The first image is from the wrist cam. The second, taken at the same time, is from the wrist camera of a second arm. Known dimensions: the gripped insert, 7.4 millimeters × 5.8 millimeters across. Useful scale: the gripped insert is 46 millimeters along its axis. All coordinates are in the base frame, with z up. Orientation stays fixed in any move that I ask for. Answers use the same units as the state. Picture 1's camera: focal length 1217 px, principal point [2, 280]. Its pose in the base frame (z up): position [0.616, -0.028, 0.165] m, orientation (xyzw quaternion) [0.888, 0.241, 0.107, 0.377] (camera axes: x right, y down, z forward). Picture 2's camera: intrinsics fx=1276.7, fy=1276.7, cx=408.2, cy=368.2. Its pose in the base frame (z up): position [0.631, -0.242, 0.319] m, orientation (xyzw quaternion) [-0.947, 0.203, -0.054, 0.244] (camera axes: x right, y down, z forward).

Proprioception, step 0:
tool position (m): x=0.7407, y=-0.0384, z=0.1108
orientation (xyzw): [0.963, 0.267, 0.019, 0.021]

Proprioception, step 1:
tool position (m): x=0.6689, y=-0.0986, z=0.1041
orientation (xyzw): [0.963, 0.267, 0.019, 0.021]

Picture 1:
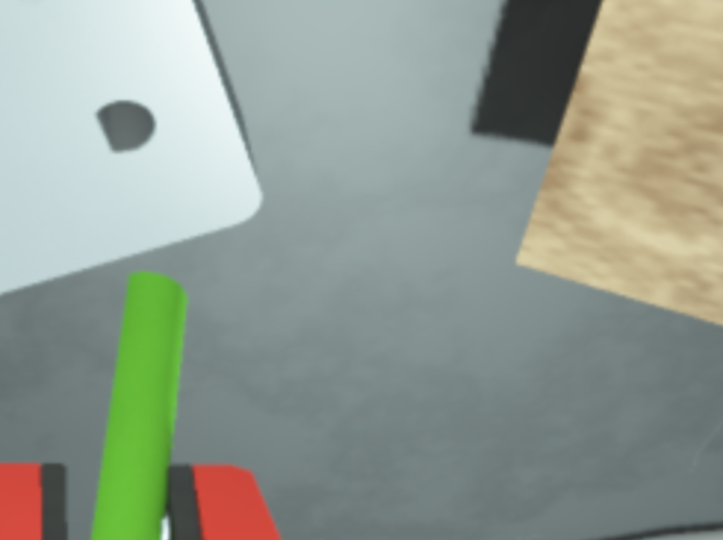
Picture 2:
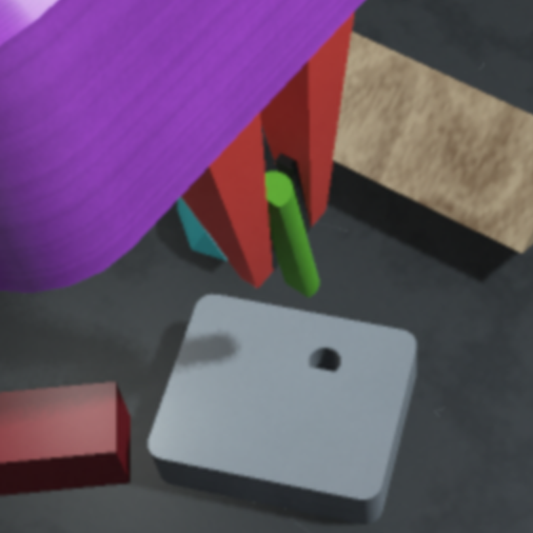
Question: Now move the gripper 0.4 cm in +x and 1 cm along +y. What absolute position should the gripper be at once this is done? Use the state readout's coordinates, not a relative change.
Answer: x=0.6729, y=-0.0886, z=0.1041

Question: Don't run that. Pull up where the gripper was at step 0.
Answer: x=0.7407, y=-0.0384, z=0.1108

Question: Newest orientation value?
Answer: [0.963, 0.267, 0.019, 0.021]
